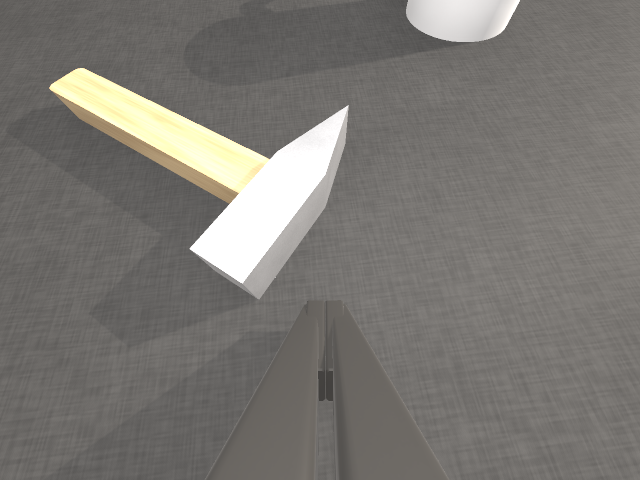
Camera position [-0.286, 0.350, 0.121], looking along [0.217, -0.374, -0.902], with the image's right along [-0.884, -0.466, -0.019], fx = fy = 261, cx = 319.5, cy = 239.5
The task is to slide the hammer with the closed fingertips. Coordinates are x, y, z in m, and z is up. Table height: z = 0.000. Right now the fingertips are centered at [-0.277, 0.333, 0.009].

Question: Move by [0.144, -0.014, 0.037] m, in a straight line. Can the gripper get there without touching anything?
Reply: No.

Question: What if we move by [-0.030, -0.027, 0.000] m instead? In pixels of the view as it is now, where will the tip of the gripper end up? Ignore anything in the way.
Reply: [414, 290]
